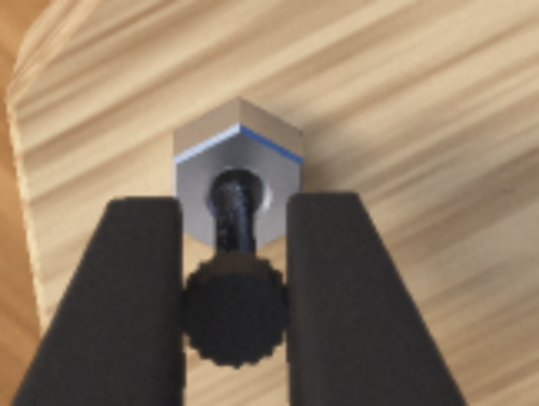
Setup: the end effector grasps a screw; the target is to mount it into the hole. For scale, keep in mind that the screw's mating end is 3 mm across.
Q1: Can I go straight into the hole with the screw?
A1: Yes. It's lined up and straight, so push it straight in.
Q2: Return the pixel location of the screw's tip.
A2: (234, 198)
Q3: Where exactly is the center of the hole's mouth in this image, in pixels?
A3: (237, 196)
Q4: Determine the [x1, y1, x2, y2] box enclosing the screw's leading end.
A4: [214, 180, 254, 216]
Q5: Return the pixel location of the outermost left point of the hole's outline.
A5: (209, 196)
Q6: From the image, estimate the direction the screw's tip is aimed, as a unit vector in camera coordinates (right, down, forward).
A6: [-0.05, -0.25, 0.97]
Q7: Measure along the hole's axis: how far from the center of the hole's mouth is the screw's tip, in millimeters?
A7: 1.2 mm
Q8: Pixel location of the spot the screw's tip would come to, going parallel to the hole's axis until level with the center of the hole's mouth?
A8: (234, 191)
